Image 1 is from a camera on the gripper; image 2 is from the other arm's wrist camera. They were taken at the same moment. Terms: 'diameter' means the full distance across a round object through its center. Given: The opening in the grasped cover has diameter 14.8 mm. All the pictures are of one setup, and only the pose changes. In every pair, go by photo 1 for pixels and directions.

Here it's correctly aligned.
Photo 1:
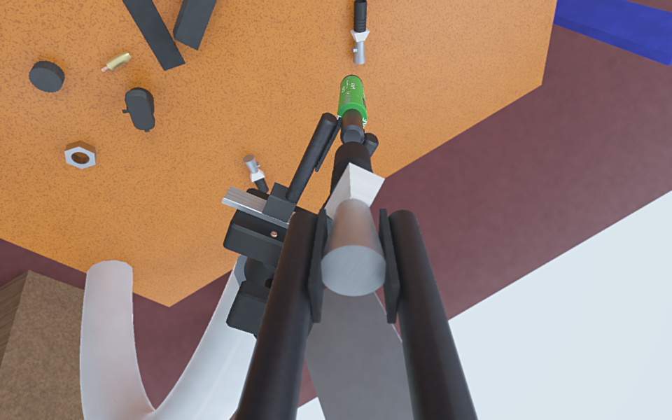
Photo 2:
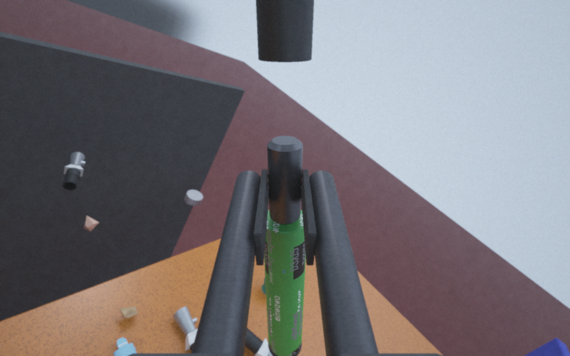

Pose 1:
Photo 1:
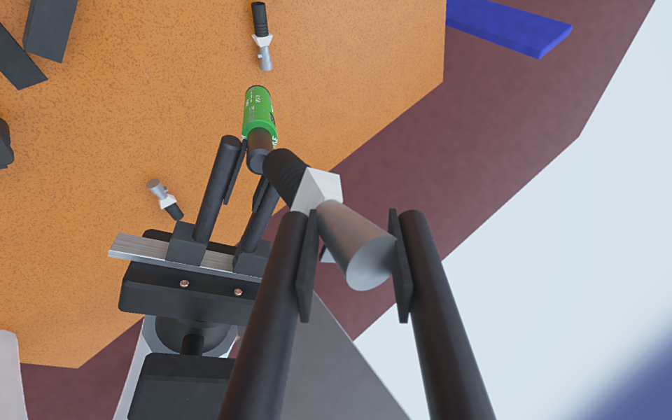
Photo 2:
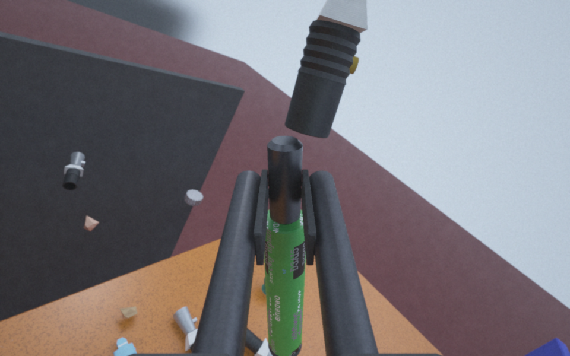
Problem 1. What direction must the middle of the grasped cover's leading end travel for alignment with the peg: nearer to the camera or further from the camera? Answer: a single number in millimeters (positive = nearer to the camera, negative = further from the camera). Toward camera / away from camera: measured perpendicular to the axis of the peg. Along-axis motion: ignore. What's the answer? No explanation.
0.5
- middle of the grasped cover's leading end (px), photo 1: (280, 165)
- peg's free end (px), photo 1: (260, 163)
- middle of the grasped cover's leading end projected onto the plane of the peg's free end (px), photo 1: (279, 163)
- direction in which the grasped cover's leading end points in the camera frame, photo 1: [-0.48, -0.47, 0.74]

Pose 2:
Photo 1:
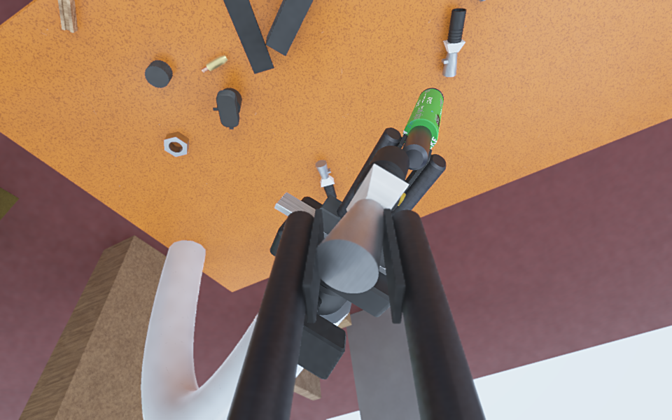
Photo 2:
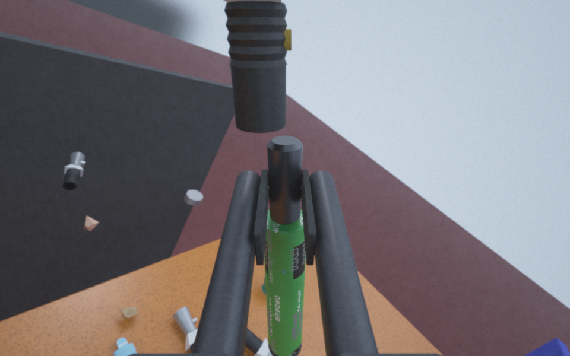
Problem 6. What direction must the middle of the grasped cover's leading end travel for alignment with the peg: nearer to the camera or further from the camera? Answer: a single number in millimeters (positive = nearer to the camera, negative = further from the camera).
2.7
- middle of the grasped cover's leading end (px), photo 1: (391, 162)
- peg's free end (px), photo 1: (413, 158)
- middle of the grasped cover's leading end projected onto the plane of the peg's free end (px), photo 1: (393, 157)
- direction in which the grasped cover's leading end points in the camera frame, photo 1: [0.31, -0.50, 0.81]

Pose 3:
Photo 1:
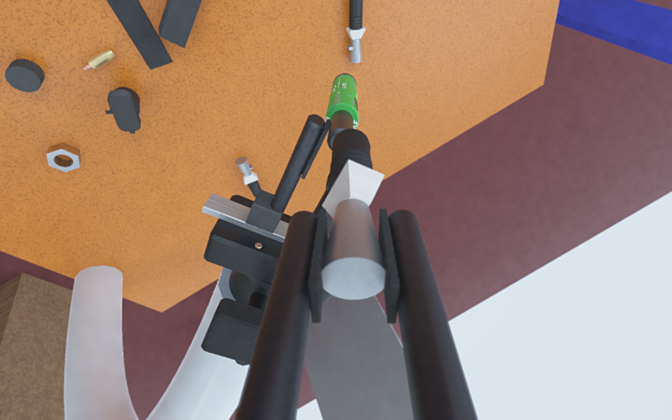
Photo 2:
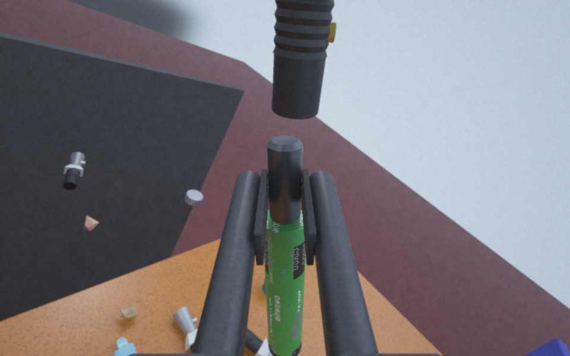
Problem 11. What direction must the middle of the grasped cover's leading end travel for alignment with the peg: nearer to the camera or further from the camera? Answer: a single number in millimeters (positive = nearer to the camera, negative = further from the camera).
-2.8
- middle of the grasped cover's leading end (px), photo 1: (350, 145)
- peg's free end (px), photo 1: (340, 142)
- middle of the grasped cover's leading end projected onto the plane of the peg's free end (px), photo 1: (350, 137)
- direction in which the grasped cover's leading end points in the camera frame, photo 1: [0.03, -0.65, 0.76]
